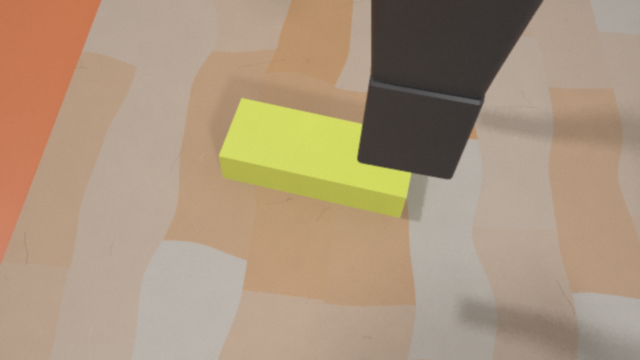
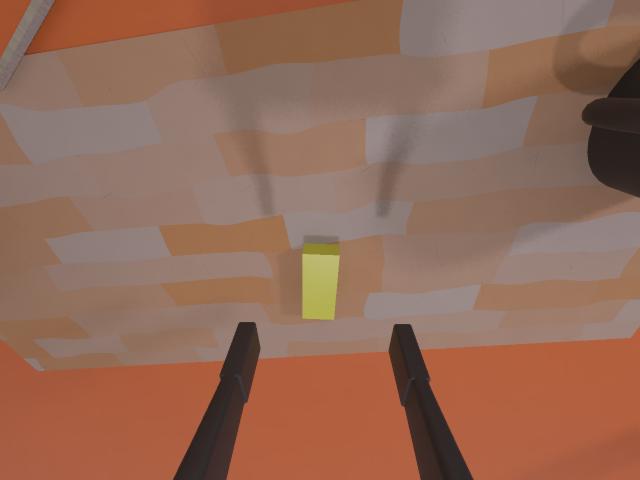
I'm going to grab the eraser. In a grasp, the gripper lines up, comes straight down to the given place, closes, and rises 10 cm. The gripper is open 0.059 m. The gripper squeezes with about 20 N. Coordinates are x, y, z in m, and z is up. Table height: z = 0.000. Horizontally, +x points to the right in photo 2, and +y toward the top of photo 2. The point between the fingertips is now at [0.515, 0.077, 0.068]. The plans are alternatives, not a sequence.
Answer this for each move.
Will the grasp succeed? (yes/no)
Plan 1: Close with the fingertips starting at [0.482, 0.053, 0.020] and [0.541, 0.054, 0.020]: no
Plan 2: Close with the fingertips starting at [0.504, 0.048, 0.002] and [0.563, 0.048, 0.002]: no
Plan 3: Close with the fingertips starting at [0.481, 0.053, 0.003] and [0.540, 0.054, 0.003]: yes
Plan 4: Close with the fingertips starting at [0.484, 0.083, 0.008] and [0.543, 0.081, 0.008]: yes
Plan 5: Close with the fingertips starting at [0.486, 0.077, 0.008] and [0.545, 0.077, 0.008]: yes
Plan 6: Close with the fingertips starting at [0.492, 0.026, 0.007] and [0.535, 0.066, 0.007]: yes
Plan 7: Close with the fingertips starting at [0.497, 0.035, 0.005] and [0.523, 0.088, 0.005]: no
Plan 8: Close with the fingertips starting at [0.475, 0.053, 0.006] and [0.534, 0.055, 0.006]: yes
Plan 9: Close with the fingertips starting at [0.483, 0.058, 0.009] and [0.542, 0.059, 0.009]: yes
